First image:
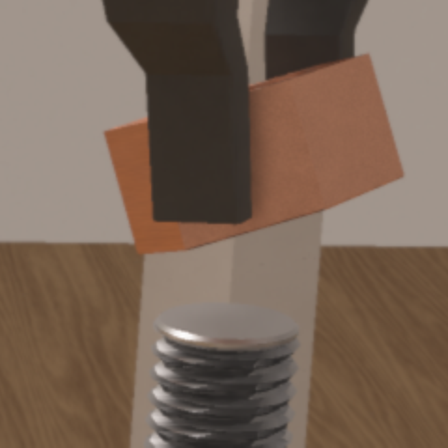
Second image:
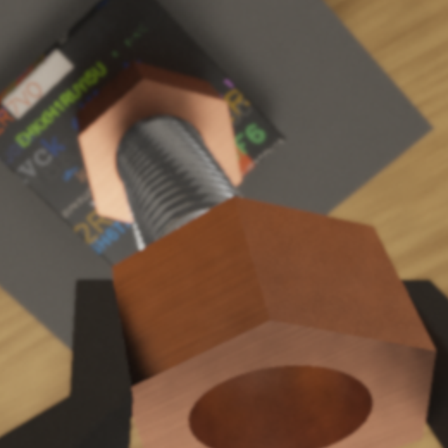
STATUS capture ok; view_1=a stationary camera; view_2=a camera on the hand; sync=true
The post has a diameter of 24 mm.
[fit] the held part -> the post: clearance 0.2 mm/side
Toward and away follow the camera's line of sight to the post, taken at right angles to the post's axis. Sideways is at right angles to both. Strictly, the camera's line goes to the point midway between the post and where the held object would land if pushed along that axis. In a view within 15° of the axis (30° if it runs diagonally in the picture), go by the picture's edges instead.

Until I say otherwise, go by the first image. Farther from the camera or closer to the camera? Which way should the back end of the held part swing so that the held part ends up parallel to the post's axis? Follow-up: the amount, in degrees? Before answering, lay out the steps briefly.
If it were straight, the held part would be seen about 77° from end-on
It's seen about 86° from end-on
Its back end leans 86 - 77 = 9° farther from the camera, so its leading end points closer to the camera
Final answer: Closer, 9°

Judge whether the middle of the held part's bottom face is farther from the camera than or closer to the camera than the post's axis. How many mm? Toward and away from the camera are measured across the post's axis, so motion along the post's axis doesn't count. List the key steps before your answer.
The first image: leading end at (271, 215), post at (227, 320)
The second image: leading end at (244, 290), post at (212, 267)
Let g be the gap along the axis, d the offset away from the first image's camera, and s the offset to the right in the first image
s ≈ 5.6 mm
In the first image it looks 16.6 mm out along the axis: 0.97 g + 0.26 d = 16.6
In the second image it looks 3.0 mm across the axis (right is positive): -0.99 d + 0.11 s = 3.0
Solving: g = 17.8 mm, d = -2.4 mm
Final answer: Closer, 2.4 mm

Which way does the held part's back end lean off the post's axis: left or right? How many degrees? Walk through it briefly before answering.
Leading end at (271, 215)
10 mm back along its center line: (254, 155)
If it were straight, that would be at (276, 153)
The difference has a component of 21.9 px left
At about 6.3 px/mm, that's 21.9 / 6.3 = 3.5 mm
Its back end leans asin(3.5 / 10) = 20° that way, so its leading end points right
Final answer: Left, 20°

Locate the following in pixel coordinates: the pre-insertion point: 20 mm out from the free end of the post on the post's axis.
(237, 197)

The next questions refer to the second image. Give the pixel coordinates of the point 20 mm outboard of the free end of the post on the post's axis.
(243, 332)

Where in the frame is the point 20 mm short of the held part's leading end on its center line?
(278, 412)

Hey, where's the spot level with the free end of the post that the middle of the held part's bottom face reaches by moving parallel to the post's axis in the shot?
(216, 237)

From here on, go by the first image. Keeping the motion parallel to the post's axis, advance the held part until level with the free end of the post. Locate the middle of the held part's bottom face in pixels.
(262, 326)

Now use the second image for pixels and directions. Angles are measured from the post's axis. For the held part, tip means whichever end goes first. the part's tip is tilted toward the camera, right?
yes

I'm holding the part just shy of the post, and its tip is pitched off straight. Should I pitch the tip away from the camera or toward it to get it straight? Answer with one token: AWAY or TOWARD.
AWAY
